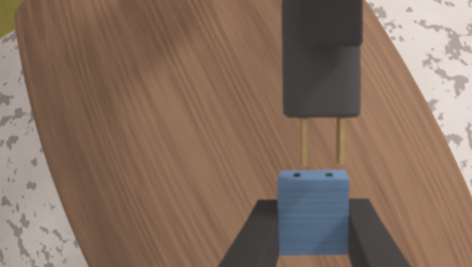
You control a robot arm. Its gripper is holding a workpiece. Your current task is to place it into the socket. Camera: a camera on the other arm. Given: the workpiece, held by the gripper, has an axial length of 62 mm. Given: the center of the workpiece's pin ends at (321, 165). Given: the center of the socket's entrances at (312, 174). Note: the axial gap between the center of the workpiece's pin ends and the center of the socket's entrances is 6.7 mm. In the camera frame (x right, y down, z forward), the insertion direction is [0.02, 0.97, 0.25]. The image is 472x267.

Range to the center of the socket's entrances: 13.6 cm
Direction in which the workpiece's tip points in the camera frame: [0.01, 0.96, 0.27]
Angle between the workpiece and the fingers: 0.0°
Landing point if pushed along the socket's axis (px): (322, 184)
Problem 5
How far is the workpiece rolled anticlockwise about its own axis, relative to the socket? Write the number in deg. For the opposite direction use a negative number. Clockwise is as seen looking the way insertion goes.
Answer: 8.2
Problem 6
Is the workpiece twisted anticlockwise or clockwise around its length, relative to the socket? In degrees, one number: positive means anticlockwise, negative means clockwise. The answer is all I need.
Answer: 8.2
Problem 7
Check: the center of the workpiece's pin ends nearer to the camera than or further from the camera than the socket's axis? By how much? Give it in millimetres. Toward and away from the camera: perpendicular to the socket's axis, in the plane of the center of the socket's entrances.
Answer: 16.1 mm nearer
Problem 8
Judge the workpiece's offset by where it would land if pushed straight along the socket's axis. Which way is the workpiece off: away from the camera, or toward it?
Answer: toward
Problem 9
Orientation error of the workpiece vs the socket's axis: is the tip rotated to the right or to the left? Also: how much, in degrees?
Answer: 0.6° left
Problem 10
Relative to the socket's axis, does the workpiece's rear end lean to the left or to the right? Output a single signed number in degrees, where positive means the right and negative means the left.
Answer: 0.6
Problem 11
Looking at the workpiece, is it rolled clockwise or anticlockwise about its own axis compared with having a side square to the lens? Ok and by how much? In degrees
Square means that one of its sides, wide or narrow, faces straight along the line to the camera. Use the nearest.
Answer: 9.8° anticlockwise
